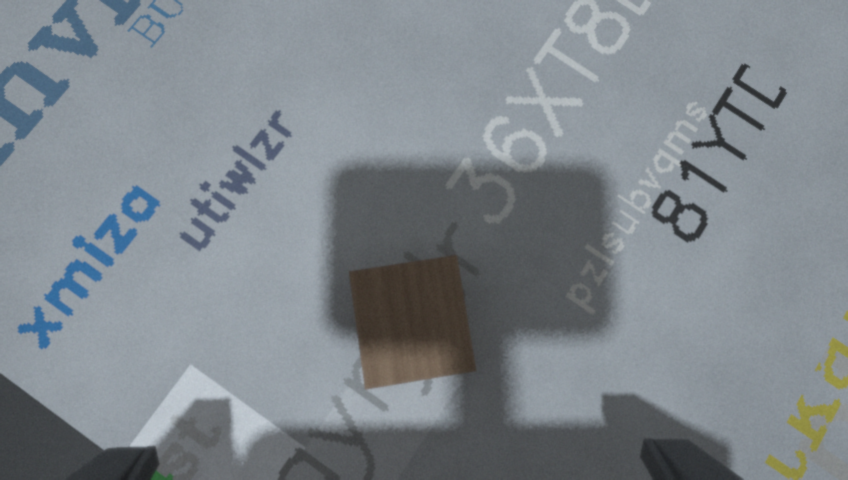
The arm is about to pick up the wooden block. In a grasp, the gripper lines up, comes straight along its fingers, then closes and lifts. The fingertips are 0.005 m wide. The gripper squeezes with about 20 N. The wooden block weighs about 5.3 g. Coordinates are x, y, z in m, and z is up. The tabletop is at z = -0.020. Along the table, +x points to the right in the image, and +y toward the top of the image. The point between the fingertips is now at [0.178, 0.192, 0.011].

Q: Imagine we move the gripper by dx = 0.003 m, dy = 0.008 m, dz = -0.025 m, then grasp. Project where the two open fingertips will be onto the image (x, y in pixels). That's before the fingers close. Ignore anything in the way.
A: [225, 390] and [603, 386]

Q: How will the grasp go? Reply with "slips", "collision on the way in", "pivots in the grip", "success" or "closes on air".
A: slips

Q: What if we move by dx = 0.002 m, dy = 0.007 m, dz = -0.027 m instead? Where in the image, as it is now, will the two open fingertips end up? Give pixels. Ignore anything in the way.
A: [221, 392] and [596, 388]

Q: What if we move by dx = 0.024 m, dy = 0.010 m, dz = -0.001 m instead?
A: [293, 395] and [755, 390]

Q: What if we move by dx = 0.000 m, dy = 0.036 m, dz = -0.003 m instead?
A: [179, 259] and [622, 258]

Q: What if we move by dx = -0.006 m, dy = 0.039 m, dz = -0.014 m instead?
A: [173, 254] and [575, 253]
